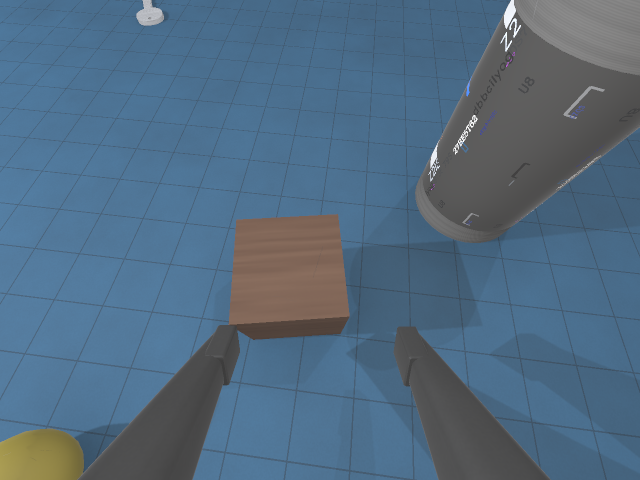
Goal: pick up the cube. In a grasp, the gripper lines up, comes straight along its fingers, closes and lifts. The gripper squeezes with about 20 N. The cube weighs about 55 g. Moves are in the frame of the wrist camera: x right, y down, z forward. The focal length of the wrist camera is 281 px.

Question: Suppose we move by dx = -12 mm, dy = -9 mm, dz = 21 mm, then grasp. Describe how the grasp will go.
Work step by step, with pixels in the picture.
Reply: Open fingertips: (226, 302) and (357, 303)
Their height above the table: 25 mm
Way in: clear.
The fingers overlap it by 21 mm from their tips.
Width at the pads: 45 mm
Once gripped, the pads press on it head-on.
Weight: about 55 g
Center of mass: (292, 281)
The pads can hold that.
Answer: It's held firmly, and lifts cleanly.
